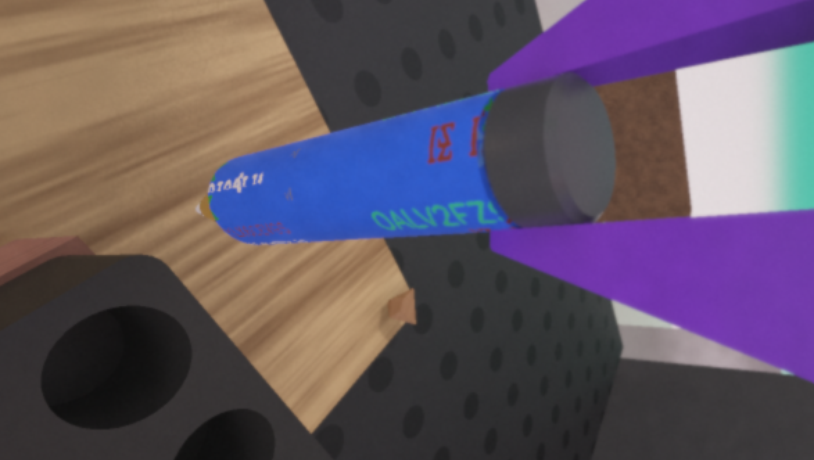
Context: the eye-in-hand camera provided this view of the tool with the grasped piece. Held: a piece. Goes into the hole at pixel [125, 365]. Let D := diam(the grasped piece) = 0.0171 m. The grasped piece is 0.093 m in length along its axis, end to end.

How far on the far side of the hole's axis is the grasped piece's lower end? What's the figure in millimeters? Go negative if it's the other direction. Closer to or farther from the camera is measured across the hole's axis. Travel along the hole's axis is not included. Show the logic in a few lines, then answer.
Leading end at (200, 209), hole at (125, 365)
Gap along the axis ≈ 6.2 mm
Pushed straight in, it lands at (184, 210)
Its miss has a component of 36.5 px farther from the camera
Scale that way ≈ 5.49 px/mm
Offset = 36.5 / 5.49 = 6.6 mm
Final answer: 6.6

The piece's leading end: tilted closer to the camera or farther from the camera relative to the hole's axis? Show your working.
Leading end at (200, 209)
50 mm back along its center line: (345, 187)
If it were straight, that would be at (367, 194)
The difference has a component of 22.0 px closer to the camera
At about 4.98 px/mm, that's 22.0 / 4.98 = 4.4 mm
Its rear end leans asin(4.4 / 50) = 5° that way, so its leading end points farther from the camera
Final answer: Farther

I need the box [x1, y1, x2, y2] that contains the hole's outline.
[40, 305, 191, 429]
